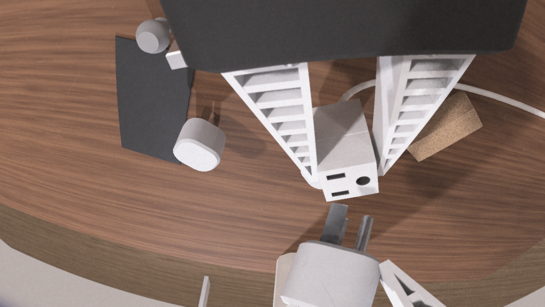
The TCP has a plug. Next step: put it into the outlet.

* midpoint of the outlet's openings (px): (349, 183)
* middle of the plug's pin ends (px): (353, 214)
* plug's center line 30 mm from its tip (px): (330, 289)
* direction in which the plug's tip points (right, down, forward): [0.36, -0.80, 0.47]
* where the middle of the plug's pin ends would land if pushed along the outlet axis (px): (348, 177)
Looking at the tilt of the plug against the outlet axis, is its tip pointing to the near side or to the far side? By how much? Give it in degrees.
near side, 6 deg
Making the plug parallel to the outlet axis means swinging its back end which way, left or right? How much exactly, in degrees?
right, 21 deg
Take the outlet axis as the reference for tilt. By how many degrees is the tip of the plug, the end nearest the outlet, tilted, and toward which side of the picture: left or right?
21° to the right
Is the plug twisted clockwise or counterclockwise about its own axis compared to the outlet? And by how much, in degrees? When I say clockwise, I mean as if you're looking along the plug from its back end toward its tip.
clockwise, 7 deg
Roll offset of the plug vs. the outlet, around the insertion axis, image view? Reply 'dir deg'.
cw 7
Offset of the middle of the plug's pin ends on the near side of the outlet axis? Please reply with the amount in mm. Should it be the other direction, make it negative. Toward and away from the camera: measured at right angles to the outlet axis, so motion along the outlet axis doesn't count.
4.4
